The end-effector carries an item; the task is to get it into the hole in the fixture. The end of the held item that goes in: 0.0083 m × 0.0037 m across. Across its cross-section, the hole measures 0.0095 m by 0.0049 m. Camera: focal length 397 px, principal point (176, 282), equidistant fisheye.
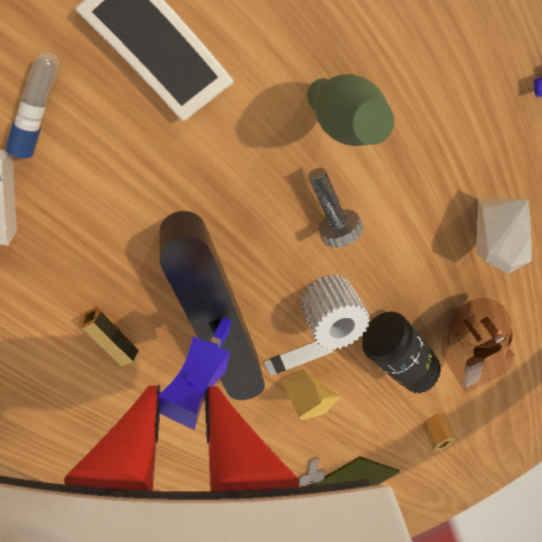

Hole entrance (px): (218, 328)
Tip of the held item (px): (226, 323)
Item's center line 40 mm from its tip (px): (184, 400)
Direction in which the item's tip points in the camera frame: [0.46, -0.66, 0.59]
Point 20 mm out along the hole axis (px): (223, 361)
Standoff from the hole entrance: 3 mm
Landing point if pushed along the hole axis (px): (226, 319)
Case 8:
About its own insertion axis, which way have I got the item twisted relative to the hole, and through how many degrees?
Clockwise, through 25 degrees.
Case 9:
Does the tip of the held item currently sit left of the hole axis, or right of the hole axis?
Right
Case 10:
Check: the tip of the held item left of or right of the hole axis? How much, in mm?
Right, 4 mm
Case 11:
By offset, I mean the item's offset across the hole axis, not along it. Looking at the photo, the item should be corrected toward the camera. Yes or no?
No
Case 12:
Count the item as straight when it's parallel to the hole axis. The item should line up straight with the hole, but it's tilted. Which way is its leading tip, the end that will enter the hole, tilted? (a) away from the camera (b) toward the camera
b
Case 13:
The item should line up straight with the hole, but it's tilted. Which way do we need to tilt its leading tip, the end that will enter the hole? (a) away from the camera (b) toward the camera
a
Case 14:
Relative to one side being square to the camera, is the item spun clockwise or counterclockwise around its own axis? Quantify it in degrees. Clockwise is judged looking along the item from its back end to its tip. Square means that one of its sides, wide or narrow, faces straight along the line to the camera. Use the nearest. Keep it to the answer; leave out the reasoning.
Counterclockwise, 10 degrees
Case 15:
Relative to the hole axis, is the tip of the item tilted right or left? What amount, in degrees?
Right, 32 degrees
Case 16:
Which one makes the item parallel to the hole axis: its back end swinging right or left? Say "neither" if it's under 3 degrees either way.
Right
